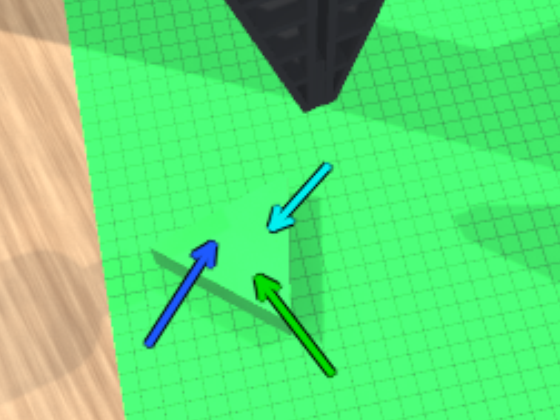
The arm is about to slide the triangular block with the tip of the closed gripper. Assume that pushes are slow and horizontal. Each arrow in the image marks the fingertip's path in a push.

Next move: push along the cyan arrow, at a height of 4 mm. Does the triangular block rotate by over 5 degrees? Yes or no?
Yes
